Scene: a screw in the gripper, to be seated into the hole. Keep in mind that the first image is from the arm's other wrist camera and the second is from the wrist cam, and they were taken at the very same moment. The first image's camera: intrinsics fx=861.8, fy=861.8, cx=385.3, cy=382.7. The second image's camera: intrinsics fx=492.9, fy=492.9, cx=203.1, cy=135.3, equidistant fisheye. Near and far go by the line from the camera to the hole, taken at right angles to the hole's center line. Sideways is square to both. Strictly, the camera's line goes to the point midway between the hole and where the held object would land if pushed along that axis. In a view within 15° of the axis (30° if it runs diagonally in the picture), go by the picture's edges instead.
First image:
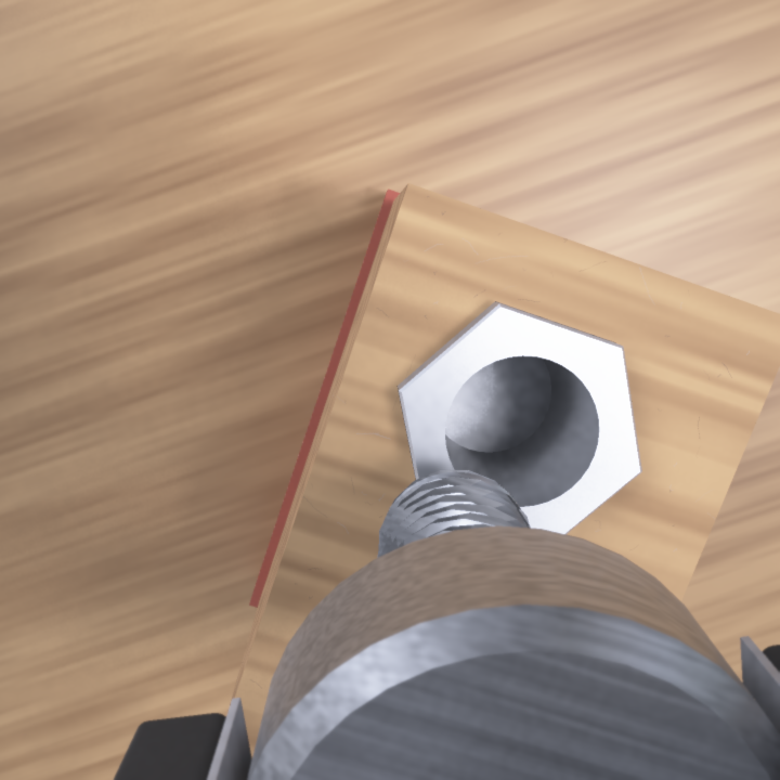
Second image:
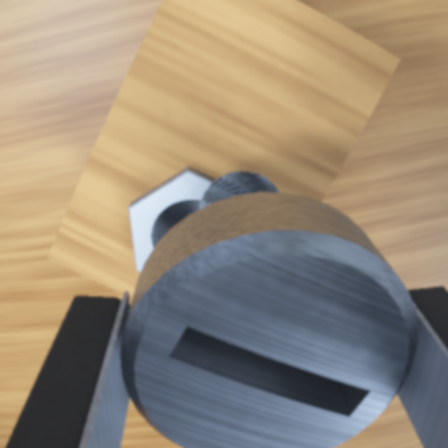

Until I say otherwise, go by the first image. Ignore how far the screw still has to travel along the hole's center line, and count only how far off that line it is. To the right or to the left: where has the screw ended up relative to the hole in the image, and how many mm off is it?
To the left, 15 mm
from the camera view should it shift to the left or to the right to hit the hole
to the right
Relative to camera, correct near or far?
Near
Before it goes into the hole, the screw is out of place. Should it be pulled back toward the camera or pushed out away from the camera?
Pulled back
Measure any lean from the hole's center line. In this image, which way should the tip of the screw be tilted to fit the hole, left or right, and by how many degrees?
Left, 2.2 degrees
